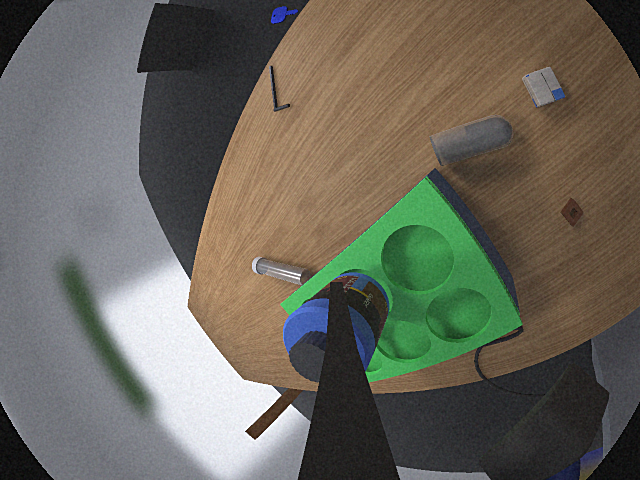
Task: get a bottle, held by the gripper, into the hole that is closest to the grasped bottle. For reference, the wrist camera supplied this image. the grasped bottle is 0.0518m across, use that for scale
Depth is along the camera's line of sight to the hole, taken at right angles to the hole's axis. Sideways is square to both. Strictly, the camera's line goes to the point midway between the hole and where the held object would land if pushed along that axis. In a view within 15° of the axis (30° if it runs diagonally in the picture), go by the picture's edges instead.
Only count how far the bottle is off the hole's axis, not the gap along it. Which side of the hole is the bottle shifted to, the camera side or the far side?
The camera side, 6 mm.
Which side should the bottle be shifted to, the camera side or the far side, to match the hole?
The far side, 6 mm.
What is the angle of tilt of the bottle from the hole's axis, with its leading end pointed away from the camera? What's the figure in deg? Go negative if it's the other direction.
12
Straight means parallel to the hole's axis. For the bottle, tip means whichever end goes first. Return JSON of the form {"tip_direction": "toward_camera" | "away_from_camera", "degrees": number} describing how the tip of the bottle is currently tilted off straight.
{"tip_direction": "away_from_camera", "degrees": 12}
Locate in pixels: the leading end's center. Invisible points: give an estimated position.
(356, 303)
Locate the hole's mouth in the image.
(361, 297)
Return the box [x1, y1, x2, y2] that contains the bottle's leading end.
[327, 274, 387, 330]
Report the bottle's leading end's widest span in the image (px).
61 px
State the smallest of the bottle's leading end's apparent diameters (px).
54 px
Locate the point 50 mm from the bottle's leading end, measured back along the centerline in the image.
(330, 338)
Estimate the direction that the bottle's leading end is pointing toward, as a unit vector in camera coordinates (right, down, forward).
[0.43, -0.16, 0.89]
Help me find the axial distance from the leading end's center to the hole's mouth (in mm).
16 mm
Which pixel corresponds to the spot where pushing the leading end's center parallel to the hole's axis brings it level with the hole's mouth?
(364, 292)
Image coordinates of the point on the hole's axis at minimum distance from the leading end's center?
(354, 308)
